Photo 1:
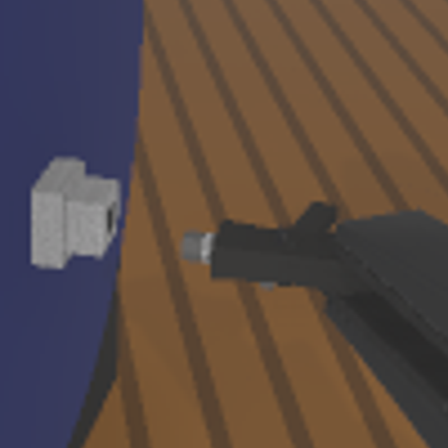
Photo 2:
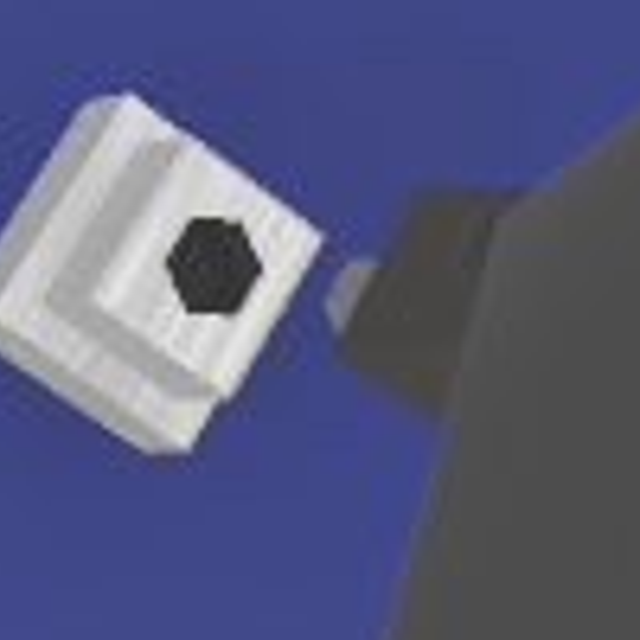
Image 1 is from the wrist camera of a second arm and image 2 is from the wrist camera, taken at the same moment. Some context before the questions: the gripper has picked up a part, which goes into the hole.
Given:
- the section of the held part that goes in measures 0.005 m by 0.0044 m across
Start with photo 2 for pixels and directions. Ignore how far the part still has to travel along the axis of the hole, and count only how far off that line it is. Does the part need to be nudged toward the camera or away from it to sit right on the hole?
Toward it
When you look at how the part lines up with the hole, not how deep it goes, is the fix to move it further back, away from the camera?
No
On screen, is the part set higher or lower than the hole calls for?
lower
